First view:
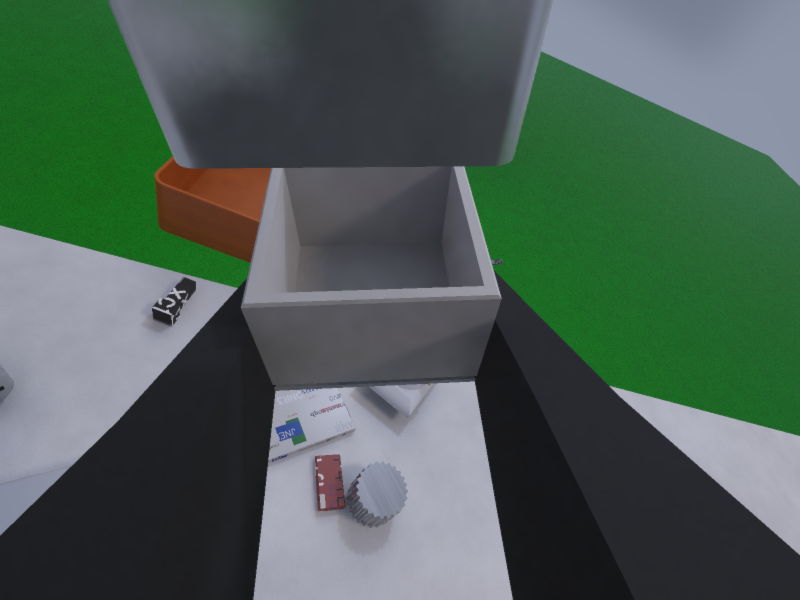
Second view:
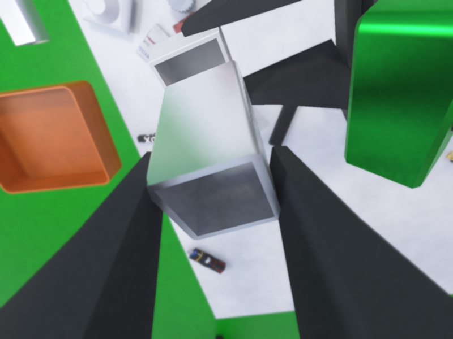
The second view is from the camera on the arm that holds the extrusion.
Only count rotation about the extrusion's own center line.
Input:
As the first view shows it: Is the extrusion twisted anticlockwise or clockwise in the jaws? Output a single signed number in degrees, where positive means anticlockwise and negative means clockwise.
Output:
20
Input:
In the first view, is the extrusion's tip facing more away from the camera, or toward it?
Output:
Away
